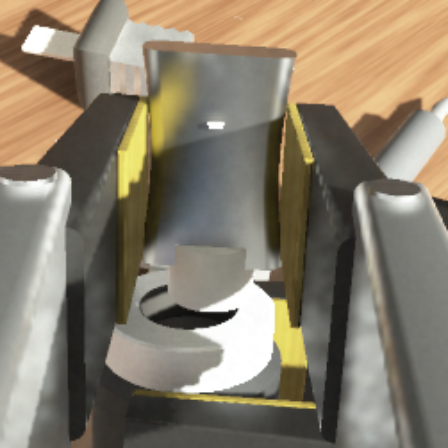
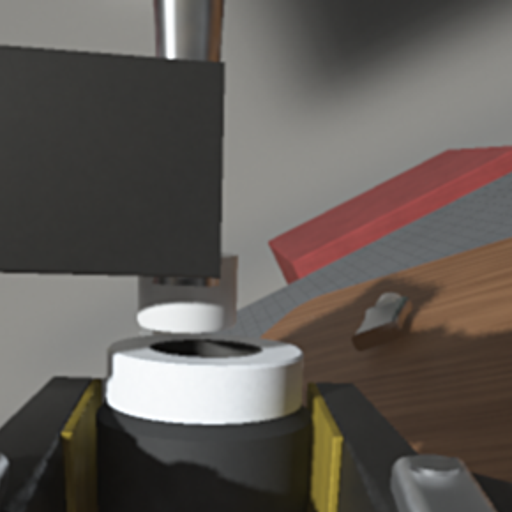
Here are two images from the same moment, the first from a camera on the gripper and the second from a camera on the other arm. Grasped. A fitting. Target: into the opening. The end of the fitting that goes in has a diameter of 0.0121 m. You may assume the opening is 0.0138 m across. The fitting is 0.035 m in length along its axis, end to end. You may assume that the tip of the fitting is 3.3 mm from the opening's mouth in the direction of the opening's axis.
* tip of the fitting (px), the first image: (210, 292)
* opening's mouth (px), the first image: (189, 304)
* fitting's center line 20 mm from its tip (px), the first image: (215, 159)
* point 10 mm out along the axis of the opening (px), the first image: (191, 241)
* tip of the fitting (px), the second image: (187, 325)
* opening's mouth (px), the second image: (206, 348)
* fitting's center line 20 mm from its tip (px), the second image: (189, 154)
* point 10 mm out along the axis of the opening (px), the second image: (207, 268)
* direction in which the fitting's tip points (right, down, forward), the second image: [-0.04, 0.96, 0.28]
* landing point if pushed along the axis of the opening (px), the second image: (187, 351)
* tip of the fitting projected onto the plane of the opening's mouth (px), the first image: (209, 313)
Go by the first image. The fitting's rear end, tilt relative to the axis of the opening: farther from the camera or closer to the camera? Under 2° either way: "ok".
ok
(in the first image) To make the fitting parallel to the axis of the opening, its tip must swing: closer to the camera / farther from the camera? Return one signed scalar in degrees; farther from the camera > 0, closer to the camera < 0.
0
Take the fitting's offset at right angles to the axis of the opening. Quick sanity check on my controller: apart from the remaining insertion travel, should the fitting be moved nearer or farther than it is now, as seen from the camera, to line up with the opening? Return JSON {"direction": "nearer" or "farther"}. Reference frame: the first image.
{"direction": "farther"}
